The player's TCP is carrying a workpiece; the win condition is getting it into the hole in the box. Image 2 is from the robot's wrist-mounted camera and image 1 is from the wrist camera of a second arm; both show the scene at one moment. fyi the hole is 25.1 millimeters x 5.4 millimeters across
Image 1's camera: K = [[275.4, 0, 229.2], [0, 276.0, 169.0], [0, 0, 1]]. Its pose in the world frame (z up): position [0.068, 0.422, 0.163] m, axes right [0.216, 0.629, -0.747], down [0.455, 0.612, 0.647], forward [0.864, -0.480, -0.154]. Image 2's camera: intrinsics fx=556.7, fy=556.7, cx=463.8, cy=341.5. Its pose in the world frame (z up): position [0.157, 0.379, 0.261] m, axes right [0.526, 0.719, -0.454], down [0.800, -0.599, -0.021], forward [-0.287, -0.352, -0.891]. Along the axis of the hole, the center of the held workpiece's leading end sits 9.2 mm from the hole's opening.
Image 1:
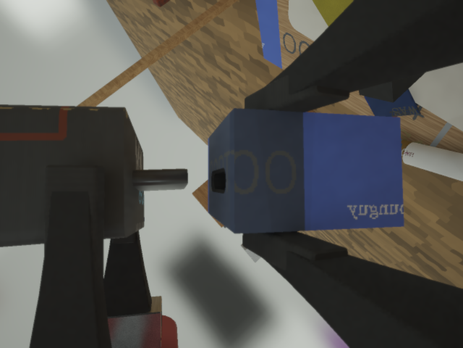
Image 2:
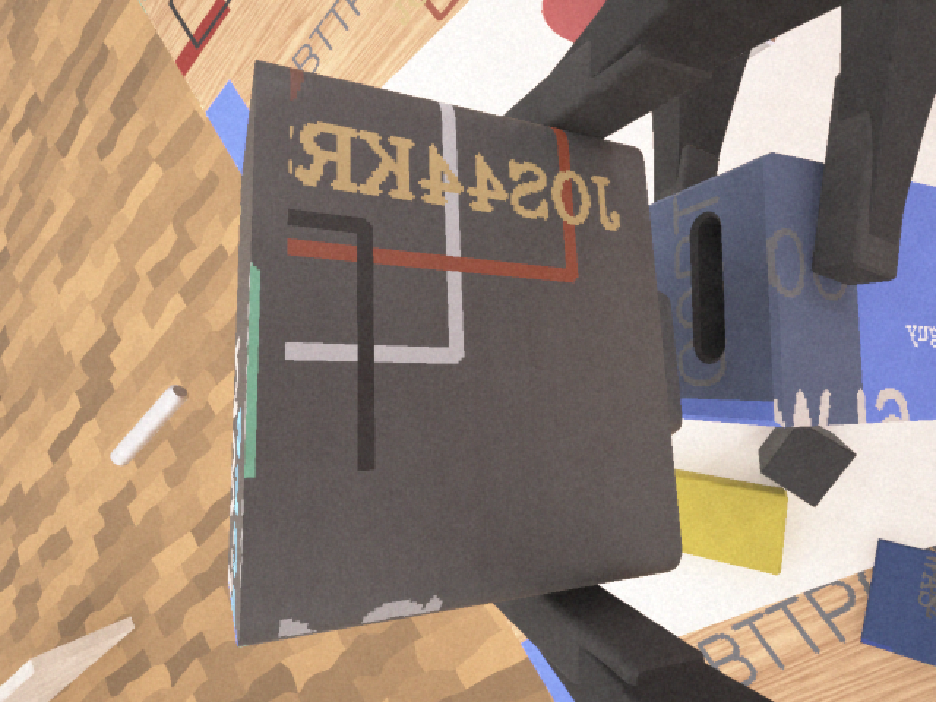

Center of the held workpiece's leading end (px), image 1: [185, 179]
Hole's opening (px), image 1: [217, 181]
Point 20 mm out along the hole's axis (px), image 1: [151, 181]
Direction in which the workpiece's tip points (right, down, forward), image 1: [0.97, -0.03, 0.22]
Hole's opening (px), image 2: [707, 287]
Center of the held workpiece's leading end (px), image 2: [665, 362]
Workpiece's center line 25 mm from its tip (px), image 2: [538, 358]
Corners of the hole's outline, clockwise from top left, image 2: [693, 222], [716, 214], [722, 356], [697, 358]
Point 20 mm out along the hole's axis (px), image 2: [613, 279]
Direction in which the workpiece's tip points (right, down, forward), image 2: [0.91, 0.04, 0.41]
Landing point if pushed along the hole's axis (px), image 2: [707, 362]
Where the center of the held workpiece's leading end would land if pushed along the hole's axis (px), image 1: [211, 179]
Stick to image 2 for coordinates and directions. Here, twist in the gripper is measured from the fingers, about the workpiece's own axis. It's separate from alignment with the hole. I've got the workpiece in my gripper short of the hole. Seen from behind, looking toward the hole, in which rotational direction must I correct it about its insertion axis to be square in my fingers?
Clockwise
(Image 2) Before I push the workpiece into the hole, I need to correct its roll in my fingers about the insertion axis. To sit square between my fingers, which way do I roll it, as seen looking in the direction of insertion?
Clockwise
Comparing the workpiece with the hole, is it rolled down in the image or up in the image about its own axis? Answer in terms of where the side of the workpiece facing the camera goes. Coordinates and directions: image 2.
Up
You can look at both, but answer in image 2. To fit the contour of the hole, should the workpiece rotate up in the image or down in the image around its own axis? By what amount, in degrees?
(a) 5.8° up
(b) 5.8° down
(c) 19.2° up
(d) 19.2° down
b
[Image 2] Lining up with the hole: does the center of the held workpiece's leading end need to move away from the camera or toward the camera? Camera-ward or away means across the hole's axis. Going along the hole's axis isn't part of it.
Away
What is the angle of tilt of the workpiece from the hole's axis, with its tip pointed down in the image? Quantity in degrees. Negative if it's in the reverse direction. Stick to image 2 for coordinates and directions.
0.9
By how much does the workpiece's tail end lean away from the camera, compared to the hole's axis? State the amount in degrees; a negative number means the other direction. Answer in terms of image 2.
-1.9
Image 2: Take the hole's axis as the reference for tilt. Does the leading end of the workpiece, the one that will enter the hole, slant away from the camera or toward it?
away
